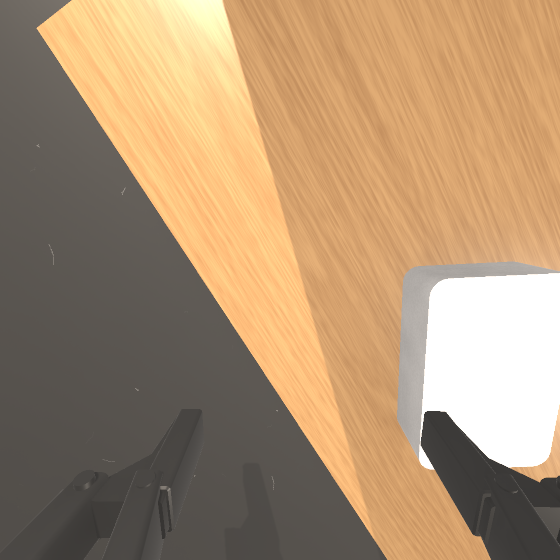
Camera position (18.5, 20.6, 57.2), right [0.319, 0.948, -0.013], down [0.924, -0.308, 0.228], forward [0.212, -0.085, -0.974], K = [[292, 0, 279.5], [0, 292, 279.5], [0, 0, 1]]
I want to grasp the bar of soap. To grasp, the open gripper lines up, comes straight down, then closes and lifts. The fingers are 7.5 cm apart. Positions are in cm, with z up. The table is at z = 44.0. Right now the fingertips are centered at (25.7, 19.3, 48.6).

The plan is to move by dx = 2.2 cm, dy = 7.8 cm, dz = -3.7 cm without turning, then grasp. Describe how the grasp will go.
It's held firmly, and lifts cleanly.
